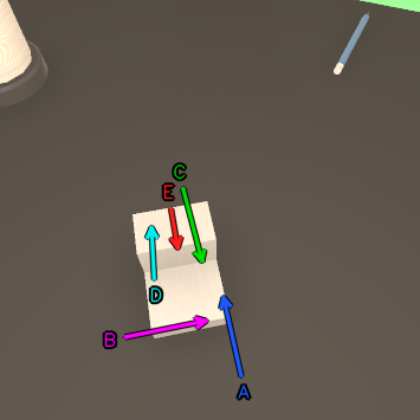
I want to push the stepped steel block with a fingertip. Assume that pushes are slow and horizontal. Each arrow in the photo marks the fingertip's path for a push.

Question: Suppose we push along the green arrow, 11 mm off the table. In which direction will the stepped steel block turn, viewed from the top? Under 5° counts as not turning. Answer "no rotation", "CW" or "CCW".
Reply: CW
